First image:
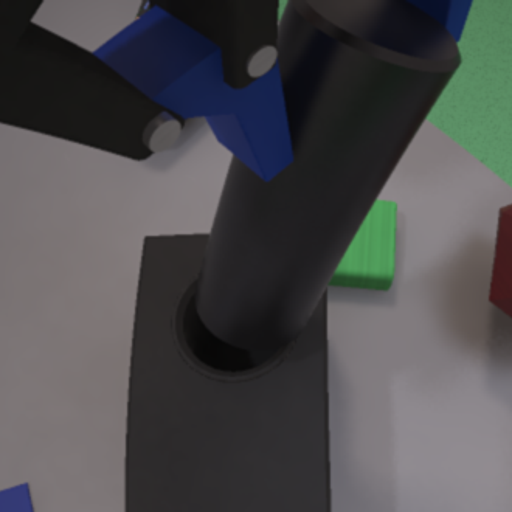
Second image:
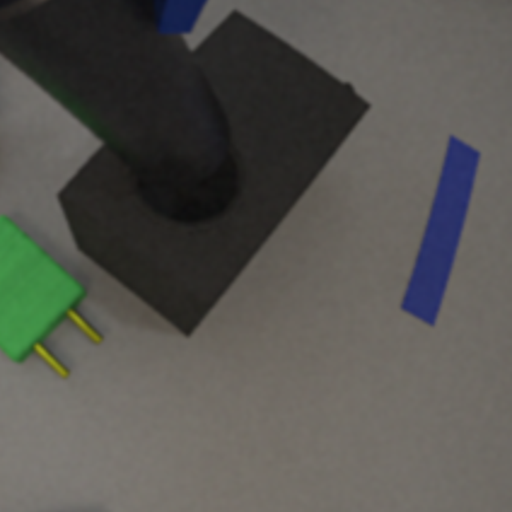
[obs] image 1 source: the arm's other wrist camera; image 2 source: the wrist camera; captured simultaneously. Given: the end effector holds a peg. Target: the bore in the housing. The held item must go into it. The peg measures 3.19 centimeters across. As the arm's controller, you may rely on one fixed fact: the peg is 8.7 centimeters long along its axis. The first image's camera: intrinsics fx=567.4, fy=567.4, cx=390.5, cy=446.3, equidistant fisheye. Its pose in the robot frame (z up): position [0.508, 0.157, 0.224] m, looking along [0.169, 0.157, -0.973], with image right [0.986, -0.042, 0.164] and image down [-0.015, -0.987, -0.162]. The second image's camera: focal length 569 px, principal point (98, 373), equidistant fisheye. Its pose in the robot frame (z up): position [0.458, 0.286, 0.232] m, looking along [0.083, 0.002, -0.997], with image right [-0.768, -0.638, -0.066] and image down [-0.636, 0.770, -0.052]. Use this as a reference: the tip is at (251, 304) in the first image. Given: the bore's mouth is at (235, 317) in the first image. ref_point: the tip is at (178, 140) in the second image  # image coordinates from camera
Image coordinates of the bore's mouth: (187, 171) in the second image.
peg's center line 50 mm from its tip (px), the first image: (308, 166)
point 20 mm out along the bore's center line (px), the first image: (228, 289)
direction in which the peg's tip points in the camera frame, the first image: [-0.42, 0.39, 0.82]
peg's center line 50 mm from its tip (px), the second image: (106, 50)
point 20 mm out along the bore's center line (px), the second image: (193, 143)
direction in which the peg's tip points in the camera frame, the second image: [0.43, 0.04, 0.90]
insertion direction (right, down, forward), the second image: [0.07, 0.05, 1.00]
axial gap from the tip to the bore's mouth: 12.6 mm
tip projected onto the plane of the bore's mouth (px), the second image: (175, 157)
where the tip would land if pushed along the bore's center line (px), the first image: (254, 321)
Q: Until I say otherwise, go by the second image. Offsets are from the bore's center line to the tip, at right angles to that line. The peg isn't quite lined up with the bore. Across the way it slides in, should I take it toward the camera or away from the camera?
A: toward
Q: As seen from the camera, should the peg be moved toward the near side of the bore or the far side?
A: near
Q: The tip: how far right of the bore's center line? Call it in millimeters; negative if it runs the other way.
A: -4.5
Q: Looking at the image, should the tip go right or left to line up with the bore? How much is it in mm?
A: right, 4.5 mm
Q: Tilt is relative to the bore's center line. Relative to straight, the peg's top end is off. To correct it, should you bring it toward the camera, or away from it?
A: away
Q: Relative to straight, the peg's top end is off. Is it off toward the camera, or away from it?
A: toward
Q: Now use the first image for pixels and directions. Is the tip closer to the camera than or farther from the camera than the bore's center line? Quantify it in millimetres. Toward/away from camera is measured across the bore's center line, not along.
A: closer, 2.7 mm
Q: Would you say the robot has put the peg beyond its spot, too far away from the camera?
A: No
